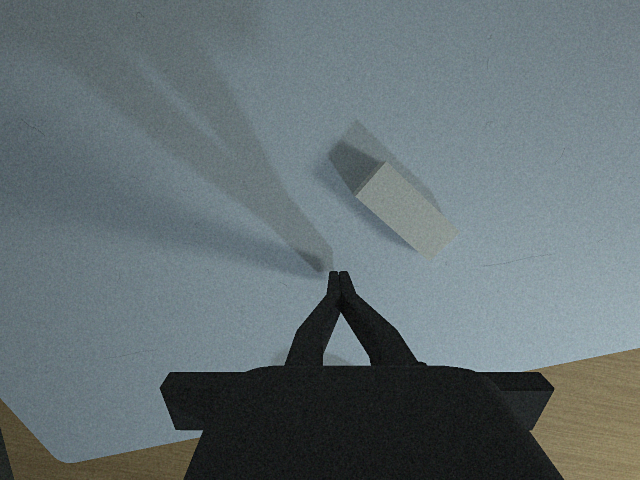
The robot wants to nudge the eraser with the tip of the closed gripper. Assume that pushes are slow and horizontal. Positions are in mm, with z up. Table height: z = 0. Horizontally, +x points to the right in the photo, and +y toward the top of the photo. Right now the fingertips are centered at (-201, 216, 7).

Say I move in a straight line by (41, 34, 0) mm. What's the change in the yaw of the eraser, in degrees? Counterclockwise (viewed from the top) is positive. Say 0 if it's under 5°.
33

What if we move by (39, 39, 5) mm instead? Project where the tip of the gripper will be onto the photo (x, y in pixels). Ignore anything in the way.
(419, 217)

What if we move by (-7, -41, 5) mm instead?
(325, 345)
